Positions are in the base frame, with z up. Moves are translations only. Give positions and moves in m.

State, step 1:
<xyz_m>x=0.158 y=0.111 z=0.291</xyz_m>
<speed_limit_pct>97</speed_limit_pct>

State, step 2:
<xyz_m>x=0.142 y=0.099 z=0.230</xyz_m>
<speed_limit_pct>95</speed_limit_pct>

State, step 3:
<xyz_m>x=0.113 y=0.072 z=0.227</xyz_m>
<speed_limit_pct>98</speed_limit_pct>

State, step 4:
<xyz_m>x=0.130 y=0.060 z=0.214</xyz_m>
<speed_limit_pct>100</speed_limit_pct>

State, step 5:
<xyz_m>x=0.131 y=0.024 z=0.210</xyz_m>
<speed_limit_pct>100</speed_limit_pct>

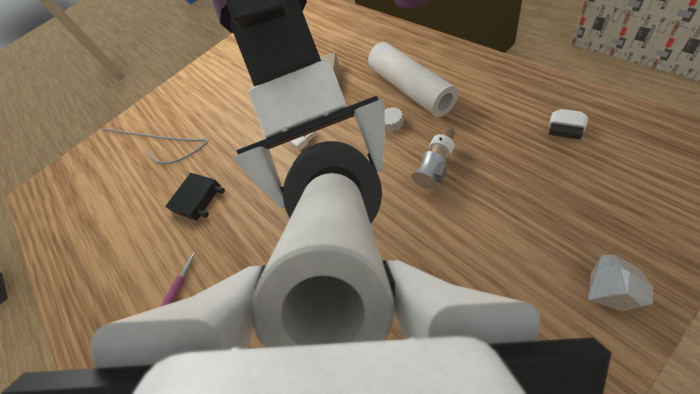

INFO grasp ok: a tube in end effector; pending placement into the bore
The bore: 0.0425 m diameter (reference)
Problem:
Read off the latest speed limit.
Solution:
100%
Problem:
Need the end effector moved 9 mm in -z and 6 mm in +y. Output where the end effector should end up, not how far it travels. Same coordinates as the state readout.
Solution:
x=0.131 y=0.030 z=0.201
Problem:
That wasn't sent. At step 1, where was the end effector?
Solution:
x=0.158 y=0.111 z=0.291
